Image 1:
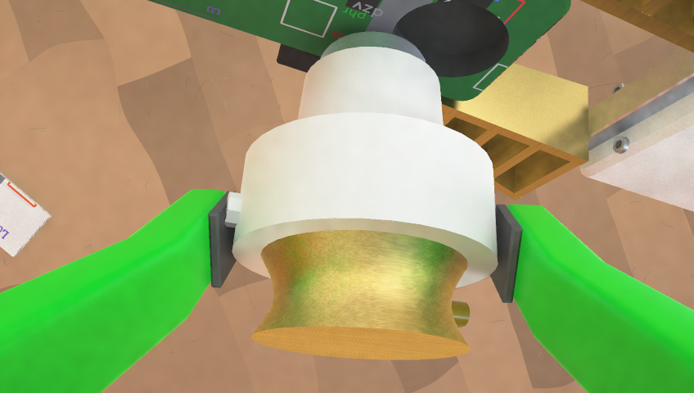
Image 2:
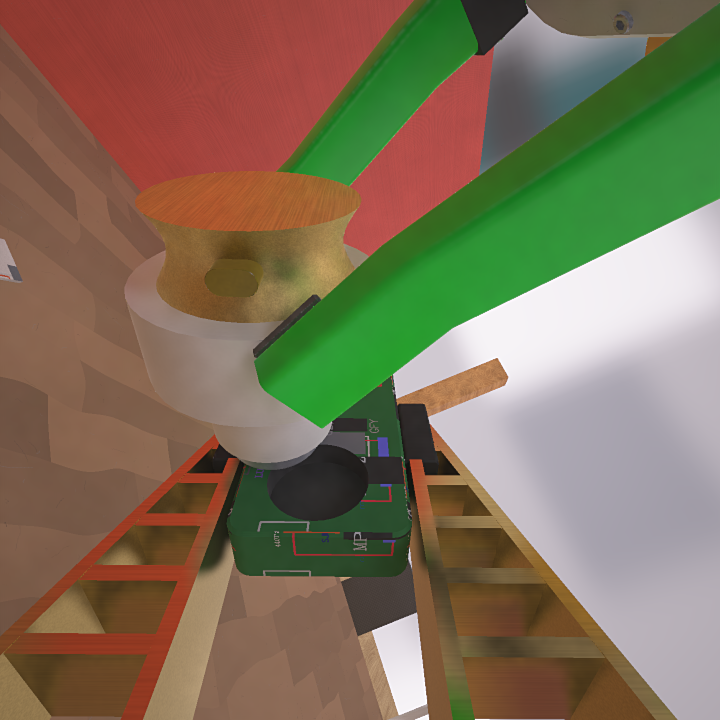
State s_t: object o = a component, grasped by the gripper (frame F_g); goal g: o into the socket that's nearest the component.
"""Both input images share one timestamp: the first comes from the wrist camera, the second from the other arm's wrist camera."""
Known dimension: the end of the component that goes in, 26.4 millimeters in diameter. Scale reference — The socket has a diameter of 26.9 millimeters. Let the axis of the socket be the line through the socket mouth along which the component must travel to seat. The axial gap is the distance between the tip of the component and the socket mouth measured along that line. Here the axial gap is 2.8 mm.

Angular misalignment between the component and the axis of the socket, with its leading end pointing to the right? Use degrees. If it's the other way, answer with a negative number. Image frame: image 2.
-1

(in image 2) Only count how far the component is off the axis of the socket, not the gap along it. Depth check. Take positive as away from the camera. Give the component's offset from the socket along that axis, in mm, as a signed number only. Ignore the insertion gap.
+16

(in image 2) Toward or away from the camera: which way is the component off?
Away from the camera

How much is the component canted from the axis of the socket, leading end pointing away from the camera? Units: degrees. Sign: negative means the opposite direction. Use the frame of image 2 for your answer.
5

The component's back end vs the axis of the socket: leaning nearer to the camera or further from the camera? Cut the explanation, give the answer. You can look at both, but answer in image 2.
Nearer

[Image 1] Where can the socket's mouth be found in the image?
(449, 42)

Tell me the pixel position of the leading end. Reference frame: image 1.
(372, 65)

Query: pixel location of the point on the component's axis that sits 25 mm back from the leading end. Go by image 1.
(368, 156)

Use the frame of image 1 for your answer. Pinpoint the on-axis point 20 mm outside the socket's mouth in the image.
(442, 116)

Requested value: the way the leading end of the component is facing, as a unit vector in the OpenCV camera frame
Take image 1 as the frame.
[0.06, -0.92, 0.39]

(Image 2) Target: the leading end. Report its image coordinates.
(276, 435)

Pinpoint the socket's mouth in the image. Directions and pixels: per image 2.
(318, 478)

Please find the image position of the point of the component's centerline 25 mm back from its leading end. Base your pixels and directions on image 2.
(269, 366)

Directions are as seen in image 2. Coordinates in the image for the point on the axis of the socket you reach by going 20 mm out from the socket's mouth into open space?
(315, 419)

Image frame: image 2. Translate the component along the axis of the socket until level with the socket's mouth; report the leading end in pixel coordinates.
(276, 443)

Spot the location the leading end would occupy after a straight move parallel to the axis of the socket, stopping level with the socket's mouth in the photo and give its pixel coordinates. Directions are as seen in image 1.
(374, 55)

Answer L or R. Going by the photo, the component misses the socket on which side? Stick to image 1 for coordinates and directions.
L

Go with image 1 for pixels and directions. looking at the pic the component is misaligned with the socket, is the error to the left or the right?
to the left

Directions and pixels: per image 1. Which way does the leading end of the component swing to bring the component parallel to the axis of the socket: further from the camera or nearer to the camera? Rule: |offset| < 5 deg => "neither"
neither
